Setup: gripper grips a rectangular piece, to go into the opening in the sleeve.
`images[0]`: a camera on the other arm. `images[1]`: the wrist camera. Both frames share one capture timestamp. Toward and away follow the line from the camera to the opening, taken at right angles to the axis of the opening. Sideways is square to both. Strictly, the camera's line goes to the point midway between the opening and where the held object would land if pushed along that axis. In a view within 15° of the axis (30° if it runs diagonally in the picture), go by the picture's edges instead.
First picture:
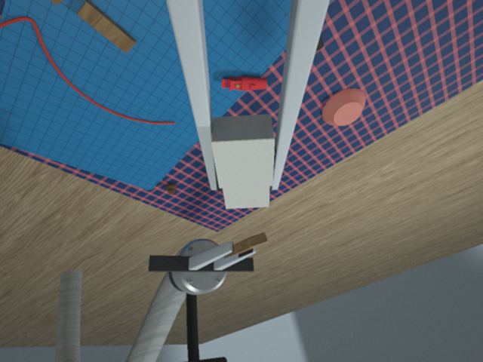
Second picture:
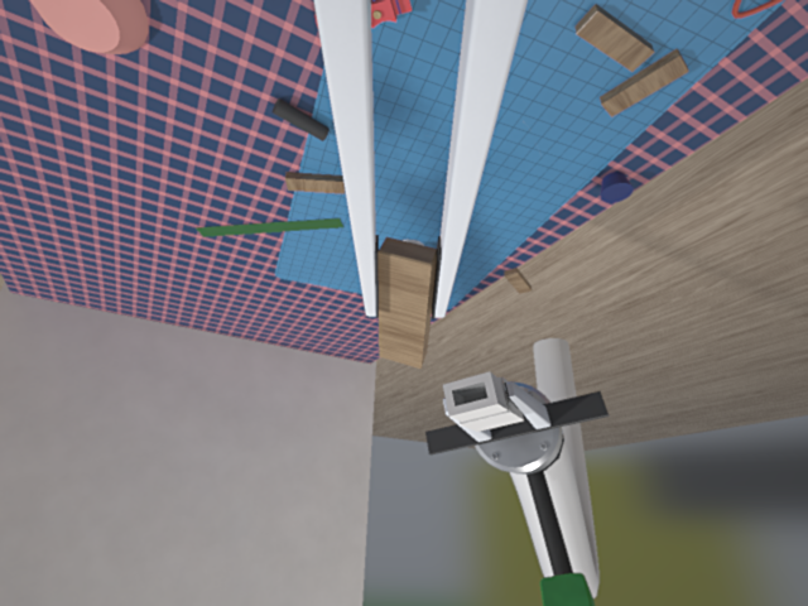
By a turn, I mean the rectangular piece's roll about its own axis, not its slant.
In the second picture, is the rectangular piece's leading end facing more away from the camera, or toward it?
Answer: Away

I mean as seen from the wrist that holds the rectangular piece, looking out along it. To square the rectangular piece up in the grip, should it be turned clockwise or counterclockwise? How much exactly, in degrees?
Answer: Counterclockwise, 18°

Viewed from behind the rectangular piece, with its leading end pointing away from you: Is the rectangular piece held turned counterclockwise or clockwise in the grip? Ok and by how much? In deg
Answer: Clockwise, 18°

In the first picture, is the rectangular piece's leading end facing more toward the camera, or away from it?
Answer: Toward

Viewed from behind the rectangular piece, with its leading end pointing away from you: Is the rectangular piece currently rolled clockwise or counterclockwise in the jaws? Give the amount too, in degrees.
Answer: Clockwise, 18°
